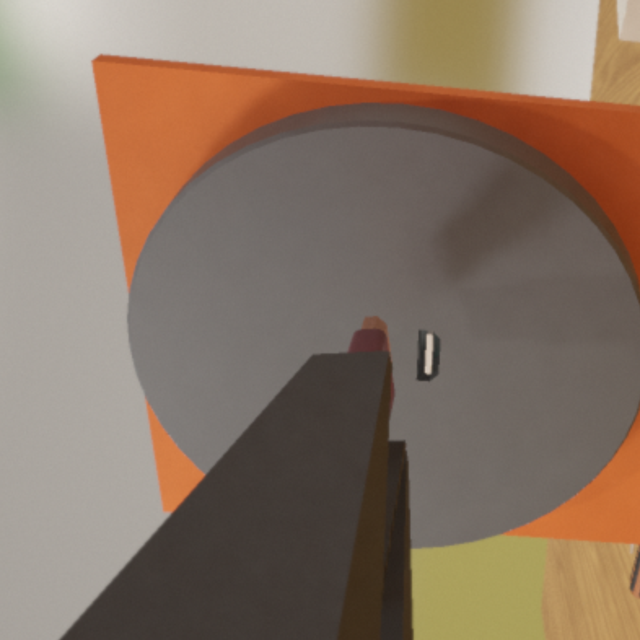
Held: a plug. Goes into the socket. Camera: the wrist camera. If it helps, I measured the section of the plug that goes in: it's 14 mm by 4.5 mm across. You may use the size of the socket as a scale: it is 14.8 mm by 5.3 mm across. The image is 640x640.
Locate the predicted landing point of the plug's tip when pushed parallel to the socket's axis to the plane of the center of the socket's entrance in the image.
(386, 313)
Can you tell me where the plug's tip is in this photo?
(379, 344)
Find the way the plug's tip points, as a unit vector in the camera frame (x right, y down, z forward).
[-0.02, -0.46, 0.89]
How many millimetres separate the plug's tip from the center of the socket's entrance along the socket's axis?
12.3 mm
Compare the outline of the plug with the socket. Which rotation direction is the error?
Counterclockwise
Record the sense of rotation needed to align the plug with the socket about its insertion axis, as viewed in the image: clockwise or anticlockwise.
clockwise
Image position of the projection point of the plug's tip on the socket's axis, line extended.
(423, 387)
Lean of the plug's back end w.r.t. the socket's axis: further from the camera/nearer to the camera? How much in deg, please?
nearer, 6°
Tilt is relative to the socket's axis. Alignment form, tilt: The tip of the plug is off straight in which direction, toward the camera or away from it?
The tip is off straight by 6° away from the camera.
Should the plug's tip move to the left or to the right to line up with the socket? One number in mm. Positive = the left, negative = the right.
-11.4
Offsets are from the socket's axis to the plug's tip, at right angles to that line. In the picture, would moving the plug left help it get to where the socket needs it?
No
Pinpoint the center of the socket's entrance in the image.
(428, 356)
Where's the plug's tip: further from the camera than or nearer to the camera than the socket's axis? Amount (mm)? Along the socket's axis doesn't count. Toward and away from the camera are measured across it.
nearer, 9.7 mm
